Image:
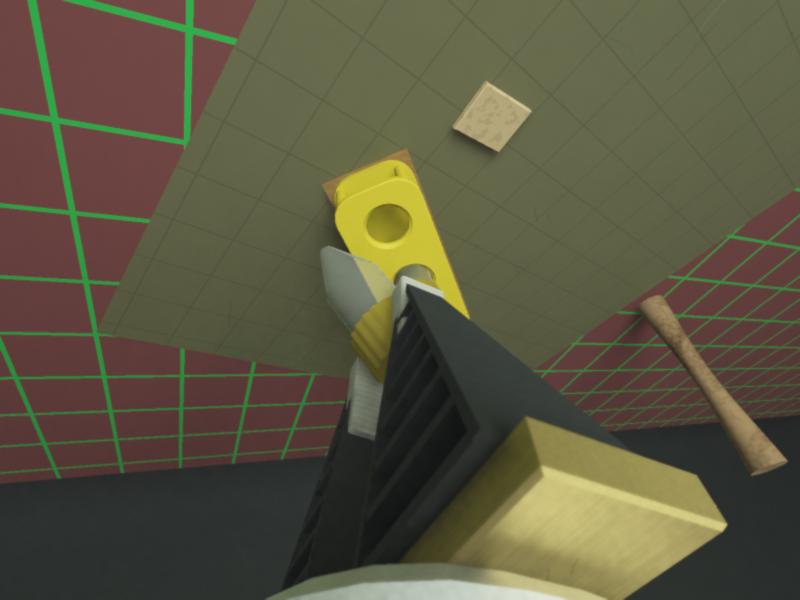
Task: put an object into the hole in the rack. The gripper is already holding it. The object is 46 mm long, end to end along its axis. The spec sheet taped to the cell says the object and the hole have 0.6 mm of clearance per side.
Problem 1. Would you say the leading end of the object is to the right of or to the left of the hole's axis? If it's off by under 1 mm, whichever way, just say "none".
left

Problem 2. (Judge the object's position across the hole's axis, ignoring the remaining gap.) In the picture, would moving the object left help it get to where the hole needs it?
No

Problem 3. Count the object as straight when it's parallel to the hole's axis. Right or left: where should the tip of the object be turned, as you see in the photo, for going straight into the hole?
right

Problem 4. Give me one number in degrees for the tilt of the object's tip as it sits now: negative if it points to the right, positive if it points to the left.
+27°

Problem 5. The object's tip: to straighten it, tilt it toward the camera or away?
Away, by 17°.

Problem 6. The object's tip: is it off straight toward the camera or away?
Toward, by 17°.

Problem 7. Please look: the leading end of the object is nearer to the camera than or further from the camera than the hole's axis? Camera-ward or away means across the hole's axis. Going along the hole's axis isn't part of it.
nearer
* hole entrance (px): x=388, y=227
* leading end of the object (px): x=326, y=252
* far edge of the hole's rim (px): x=389, y=245
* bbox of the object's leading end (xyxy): [319, 246, 332, 257]
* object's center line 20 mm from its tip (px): x=359, y=292
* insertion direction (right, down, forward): [-0.14, -0.59, 0.80]
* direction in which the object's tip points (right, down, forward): [-0.58, -0.65, 0.49]
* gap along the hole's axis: 56 mm
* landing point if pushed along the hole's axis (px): x=325, y=183
